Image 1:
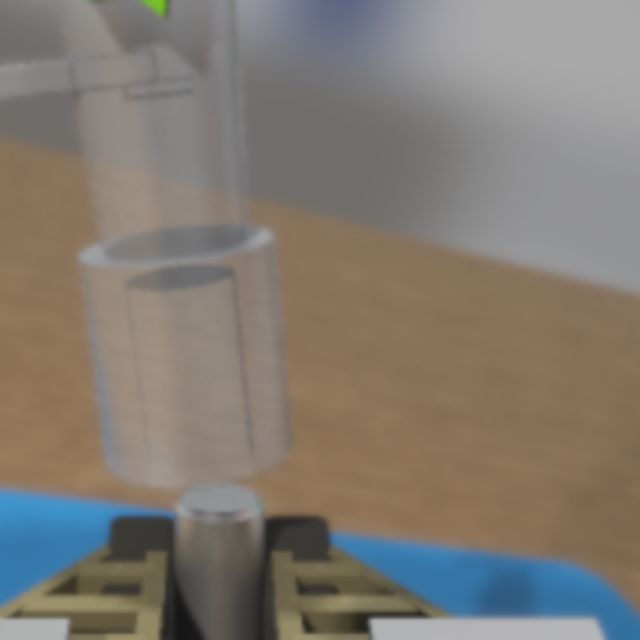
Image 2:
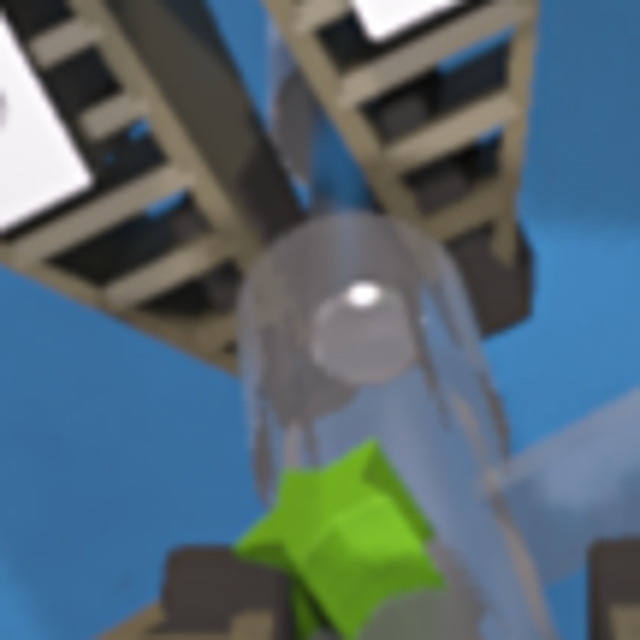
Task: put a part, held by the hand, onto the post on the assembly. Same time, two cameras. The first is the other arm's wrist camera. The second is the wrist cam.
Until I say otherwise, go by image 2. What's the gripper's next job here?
Swing the part's back end 4.7 degrees left and 4.2 degrees farther from the camera, pivoting on its leading end. Shift the part 1.1 mm right and 6.1 mm farther from the camera. Then slide it straight on.
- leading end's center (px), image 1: [200, 454]
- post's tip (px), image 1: [219, 497]
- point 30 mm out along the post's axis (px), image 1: [219, 171]
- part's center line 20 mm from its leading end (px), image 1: [173, 226]
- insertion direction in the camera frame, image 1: [0.00, 0.97, 0.23]
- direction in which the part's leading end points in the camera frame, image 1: [0.11, 0.96, 0.26]
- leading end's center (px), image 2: [351, 317]
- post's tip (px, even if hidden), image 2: [368, 343]
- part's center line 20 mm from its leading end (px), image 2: [385, 467]
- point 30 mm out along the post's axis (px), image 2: [383, 606]
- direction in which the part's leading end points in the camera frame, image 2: [-0.11, -0.40, 0.91]
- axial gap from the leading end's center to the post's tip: 6.4 mm
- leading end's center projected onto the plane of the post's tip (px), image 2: [349, 271]
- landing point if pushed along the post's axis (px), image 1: [200, 522]
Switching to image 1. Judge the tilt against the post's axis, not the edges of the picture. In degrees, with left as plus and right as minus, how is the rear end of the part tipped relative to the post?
+6.1°
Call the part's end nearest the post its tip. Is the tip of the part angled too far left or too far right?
Too far right
